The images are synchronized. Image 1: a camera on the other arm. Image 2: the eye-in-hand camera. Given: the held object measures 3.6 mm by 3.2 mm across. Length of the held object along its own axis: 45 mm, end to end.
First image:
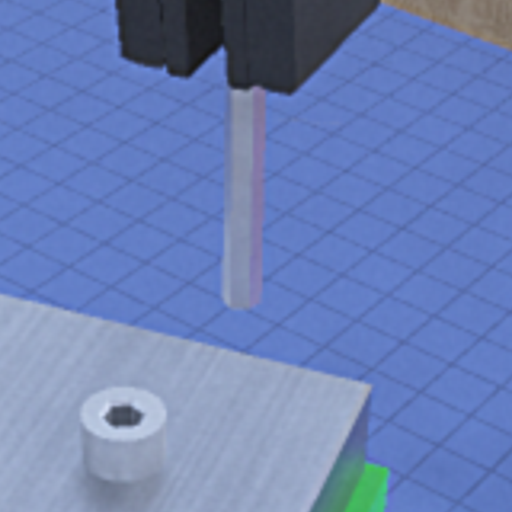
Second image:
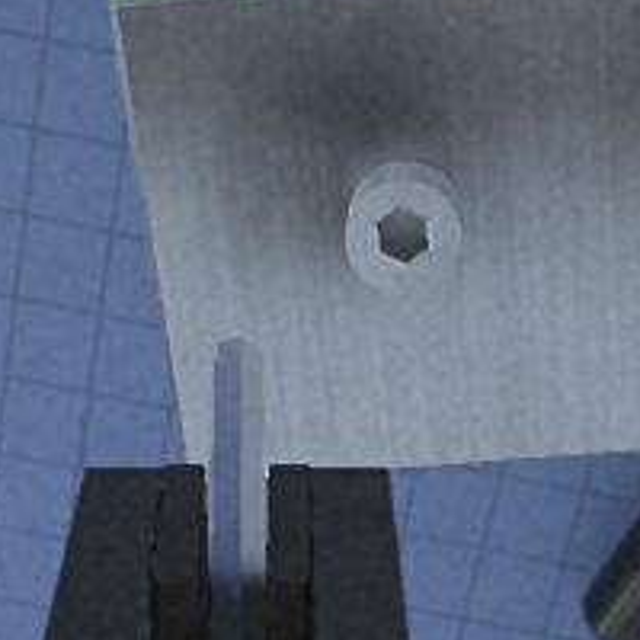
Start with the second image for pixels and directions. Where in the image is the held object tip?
(236, 358)

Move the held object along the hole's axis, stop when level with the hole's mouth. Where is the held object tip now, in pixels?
(257, 287)

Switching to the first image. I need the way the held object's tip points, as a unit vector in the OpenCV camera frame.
[-0.03, 0.87, 0.50]

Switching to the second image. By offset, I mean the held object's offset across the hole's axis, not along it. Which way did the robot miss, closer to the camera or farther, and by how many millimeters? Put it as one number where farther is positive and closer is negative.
+5.9 mm

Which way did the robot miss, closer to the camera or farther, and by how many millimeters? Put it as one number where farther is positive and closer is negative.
+5.9 mm

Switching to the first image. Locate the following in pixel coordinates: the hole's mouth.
(123, 413)

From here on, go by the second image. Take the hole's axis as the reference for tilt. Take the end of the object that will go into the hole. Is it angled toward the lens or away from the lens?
Toward the lens

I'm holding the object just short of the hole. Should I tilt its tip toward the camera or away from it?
Away from the camera.

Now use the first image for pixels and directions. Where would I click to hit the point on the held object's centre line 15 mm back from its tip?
(244, 149)

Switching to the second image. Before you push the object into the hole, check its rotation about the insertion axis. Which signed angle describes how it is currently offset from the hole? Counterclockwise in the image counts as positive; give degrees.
-18.4°

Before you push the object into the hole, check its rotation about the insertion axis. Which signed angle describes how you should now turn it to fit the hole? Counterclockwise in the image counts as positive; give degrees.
+18.4°

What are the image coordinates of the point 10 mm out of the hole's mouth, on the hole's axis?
(398, 282)

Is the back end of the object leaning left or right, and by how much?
Right, 7.5°

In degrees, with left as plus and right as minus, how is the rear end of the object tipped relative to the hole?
-7.5°

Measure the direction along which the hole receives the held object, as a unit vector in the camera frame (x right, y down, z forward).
[0.08, -0.46, 0.89]

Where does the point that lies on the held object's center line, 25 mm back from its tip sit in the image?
(236, 584)

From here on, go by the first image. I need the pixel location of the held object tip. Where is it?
(242, 303)

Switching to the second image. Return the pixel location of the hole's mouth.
(403, 238)

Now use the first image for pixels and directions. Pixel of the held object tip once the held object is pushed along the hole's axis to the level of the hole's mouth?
(237, 423)

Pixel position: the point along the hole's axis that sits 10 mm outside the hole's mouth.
(122, 331)
